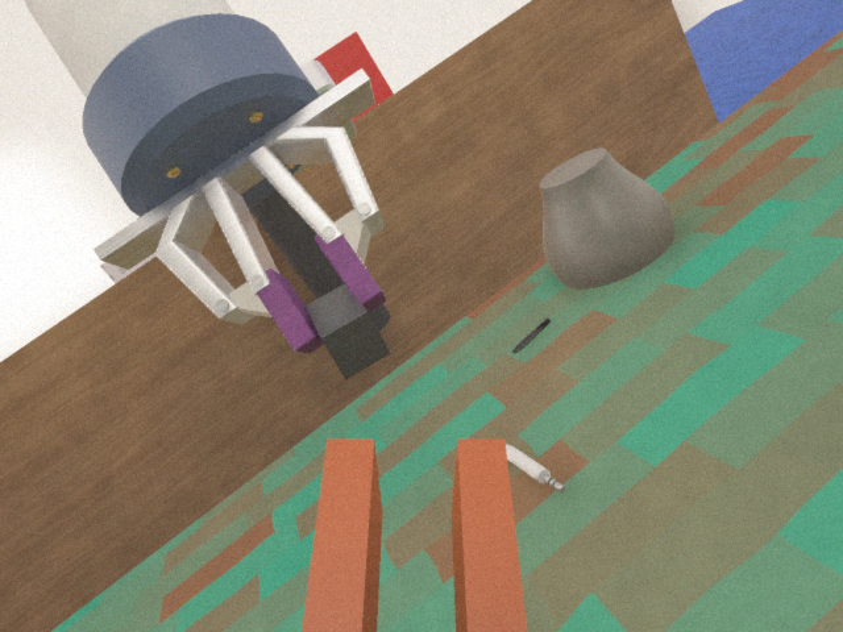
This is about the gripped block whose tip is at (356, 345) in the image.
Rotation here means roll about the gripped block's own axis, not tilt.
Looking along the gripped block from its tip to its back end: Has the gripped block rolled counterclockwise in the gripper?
No

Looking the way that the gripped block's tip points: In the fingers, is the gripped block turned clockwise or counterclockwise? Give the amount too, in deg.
Counterclockwise, 6.4°

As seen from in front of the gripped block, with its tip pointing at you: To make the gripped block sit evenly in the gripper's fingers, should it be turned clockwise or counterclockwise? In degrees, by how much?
Counterclockwise, 6.4°
